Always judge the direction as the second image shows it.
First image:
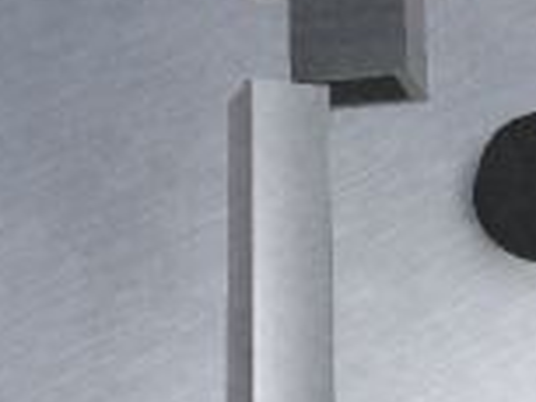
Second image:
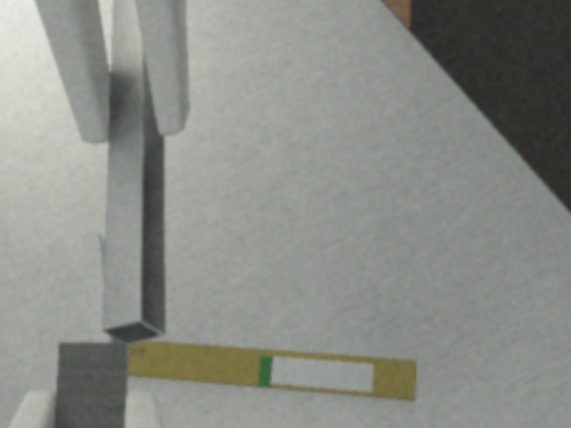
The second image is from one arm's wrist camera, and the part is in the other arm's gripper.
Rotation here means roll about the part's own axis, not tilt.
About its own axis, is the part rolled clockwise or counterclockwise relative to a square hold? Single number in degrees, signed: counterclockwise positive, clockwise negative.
21
